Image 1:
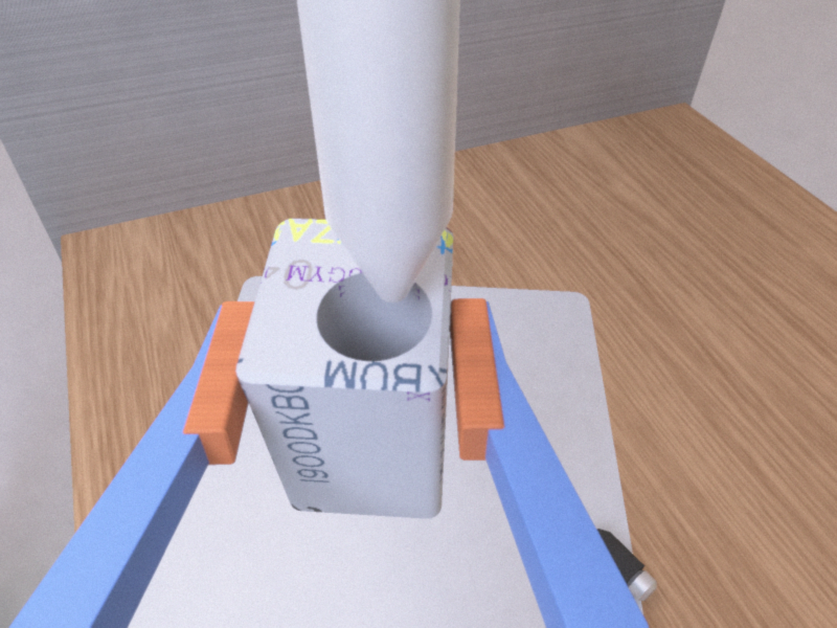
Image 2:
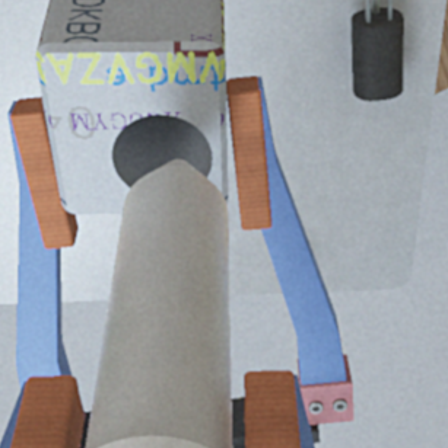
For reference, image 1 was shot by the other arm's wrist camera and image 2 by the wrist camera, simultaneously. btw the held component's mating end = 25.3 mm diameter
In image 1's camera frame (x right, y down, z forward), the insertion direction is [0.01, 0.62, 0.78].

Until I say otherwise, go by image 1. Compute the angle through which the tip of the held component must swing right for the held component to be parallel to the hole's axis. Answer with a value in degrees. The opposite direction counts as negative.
1

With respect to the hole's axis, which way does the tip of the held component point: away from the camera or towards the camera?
Towards
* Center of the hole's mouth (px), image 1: (374, 313)
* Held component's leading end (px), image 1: (393, 292)
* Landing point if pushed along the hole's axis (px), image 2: (179, 155)
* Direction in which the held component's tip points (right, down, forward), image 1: [0.01, 0.71, 0.70]
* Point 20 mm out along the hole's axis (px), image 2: (159, 204)
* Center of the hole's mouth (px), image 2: (162, 158)
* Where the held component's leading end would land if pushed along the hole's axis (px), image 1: (394, 311)
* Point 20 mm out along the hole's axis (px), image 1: (368, 253)
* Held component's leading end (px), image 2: (178, 170)
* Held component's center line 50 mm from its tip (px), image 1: (382, 75)

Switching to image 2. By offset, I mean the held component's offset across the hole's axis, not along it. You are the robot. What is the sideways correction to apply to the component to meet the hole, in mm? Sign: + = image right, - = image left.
-4.4 mm

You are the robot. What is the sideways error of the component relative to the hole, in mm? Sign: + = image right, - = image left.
+4.4 mm
